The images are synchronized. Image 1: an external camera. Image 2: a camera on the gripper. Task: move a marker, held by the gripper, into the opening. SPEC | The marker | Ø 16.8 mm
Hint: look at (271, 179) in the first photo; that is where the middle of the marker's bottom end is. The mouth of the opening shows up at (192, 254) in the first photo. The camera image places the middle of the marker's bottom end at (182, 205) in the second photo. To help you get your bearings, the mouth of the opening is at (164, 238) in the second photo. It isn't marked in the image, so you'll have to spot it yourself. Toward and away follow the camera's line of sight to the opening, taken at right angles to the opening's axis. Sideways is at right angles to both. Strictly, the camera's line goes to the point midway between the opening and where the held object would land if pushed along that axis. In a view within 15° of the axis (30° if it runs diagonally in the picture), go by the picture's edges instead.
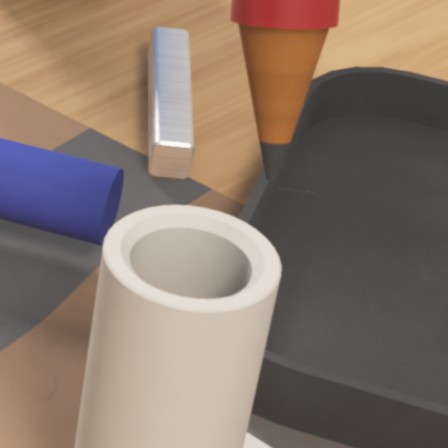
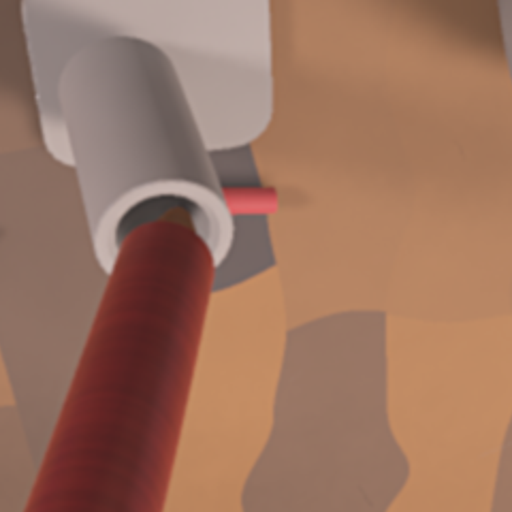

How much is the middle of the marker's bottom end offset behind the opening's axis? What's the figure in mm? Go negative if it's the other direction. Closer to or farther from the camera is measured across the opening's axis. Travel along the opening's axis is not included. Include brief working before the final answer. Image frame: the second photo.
The second photo: leading end at (182, 205), opening at (164, 238)
The first photo: leading end at (271, 179), opening at (192, 254)
Let g be the gap along the axis, d the offset away from the second photo's camera, and s the offset to the right in the second photo
s ≈ 5.2 mm
In the second photo it looks -5.0 mm out along the axis: 0.64 g + 0.77 d - 0.01 s = -5.0
In the first photo it looks 14.1 mm out along the axis: 0.82 g - 0.53 d - 0.22 s = 14.1
Solving: g = 9.4 mm, d = -14.2 mm
=> -14.2
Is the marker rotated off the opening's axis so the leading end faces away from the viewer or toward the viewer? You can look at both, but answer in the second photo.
Away
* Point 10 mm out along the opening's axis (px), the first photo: (201, 203)
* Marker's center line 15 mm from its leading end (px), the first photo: (278, 86)
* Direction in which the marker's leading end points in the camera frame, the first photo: [-0.03, 0.96, 0.27]
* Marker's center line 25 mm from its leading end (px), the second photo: (166, 265)
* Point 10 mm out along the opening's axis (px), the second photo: (173, 270)
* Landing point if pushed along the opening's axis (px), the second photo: (172, 176)
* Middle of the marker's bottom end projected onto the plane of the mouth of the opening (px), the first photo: (261, 226)
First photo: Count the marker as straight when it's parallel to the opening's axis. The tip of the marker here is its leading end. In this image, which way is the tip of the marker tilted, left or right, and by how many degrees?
Right, 7 degrees
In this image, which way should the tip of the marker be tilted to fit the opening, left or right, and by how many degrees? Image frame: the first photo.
Left, 7 degrees
